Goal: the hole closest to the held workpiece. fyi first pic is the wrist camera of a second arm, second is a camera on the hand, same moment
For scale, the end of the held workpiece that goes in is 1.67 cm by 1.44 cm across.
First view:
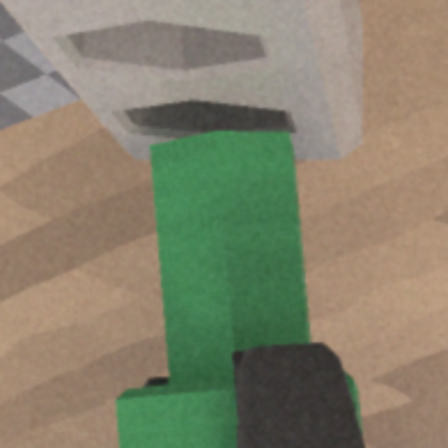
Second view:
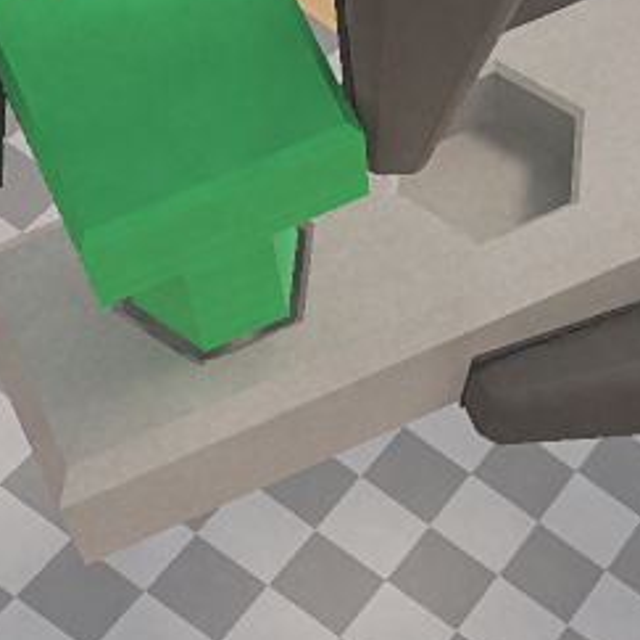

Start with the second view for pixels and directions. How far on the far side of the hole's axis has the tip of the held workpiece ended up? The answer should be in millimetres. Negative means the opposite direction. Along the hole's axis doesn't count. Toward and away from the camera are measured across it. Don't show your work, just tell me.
-1.8
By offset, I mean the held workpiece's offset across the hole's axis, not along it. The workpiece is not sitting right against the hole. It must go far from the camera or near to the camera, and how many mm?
Far from the camera, by 1.8 mm.
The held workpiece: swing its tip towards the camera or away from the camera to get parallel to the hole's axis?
towards
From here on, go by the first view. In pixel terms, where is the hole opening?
[206, 122]
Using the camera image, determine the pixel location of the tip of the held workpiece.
[223, 146]
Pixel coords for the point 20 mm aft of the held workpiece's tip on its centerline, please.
[239, 334]
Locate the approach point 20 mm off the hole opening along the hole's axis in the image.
[205, 311]
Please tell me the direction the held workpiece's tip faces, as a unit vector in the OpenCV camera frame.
[-0.09, -0.99, 0.07]
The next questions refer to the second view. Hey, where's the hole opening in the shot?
[213, 267]
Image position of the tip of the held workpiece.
[216, 268]
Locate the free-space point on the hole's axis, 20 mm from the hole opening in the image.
[183, 148]
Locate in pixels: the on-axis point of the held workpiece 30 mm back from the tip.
[173, 107]
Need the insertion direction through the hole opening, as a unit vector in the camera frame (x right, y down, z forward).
[0.03, 0.36, 0.93]
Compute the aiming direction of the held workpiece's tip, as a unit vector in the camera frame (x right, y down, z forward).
[0.00, 0.27, 0.96]
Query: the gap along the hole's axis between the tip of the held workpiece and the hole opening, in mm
2.5 mm
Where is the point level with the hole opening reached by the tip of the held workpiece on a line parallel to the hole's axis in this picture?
[219, 282]
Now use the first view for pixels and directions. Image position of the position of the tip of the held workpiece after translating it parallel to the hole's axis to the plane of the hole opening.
[223, 122]
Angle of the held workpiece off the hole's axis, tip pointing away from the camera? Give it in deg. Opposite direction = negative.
-0.5
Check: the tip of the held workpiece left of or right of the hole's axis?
right
